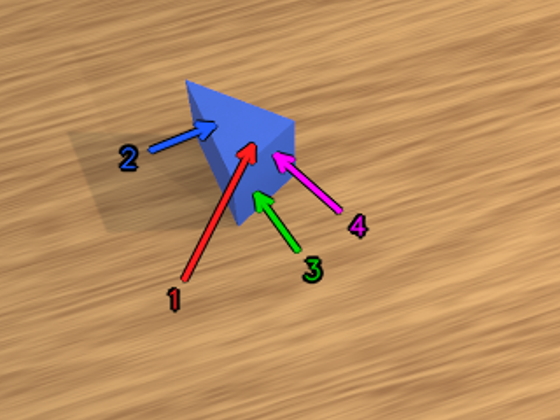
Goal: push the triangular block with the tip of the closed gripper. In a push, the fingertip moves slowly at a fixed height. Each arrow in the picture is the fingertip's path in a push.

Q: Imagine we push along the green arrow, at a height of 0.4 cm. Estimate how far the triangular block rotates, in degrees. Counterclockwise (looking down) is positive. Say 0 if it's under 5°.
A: 0
